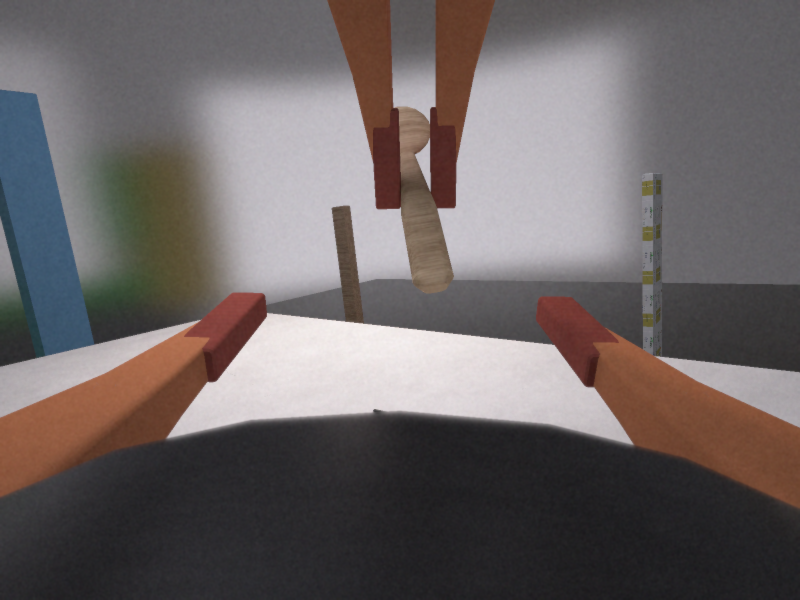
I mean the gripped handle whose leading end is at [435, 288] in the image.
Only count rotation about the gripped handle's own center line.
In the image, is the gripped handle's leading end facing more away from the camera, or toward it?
Toward
